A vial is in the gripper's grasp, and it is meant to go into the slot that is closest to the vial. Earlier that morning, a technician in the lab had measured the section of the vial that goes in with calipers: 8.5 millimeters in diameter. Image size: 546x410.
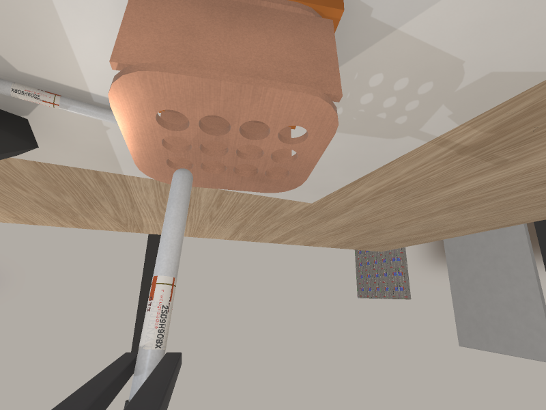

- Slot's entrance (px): x=180, y=164
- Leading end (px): x=184, y=170
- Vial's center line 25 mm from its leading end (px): x=174, y=223
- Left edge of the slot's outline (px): x=166, y=161
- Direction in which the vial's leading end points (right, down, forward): [0.02, -0.90, 0.44]
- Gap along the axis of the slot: 4.3 mm
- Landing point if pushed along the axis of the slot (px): x=185, y=161

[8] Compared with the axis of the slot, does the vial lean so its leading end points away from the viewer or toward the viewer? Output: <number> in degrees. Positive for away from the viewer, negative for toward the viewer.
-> 1.3

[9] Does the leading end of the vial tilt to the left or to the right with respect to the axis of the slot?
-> Right

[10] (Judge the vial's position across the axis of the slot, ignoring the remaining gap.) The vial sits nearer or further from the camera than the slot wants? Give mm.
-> Nearer, 3.1 mm.

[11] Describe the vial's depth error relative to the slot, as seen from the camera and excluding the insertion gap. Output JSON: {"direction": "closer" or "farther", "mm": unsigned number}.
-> {"direction": "closer", "mm": 3.1}
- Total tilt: 2.2°
